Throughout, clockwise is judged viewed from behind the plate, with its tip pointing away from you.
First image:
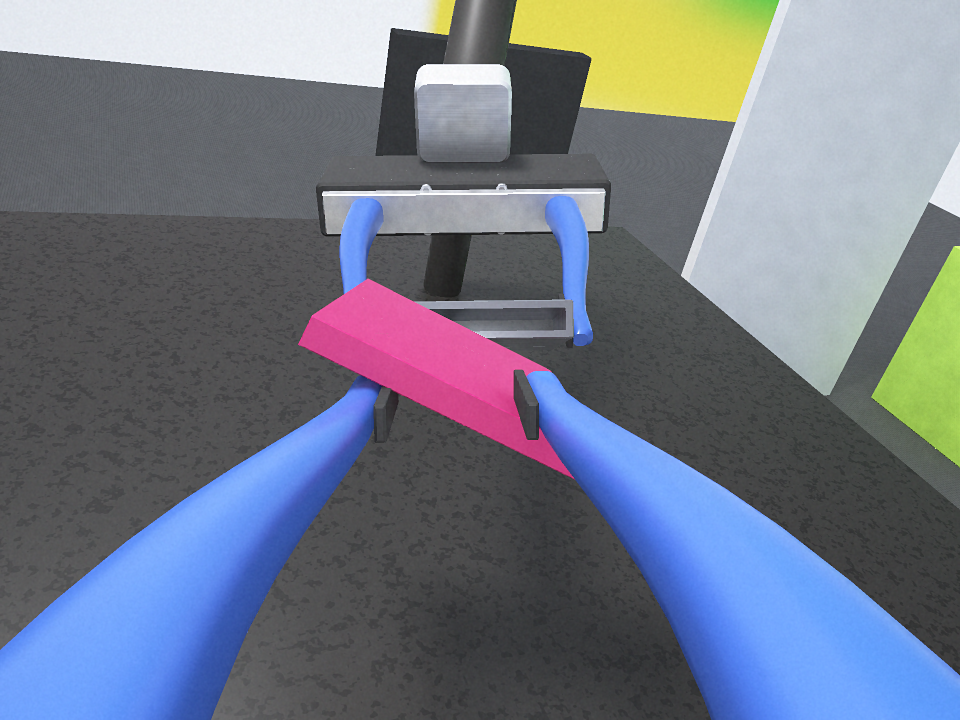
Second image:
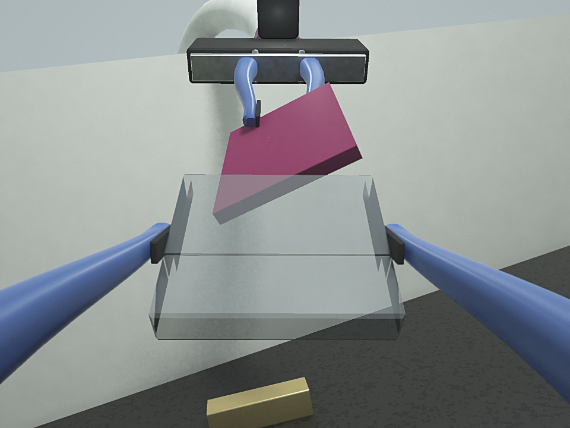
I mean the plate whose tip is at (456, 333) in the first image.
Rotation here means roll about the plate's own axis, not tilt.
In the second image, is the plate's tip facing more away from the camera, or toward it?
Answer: Toward
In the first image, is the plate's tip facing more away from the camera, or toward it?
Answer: Away
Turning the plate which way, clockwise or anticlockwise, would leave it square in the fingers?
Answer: Anticlockwise
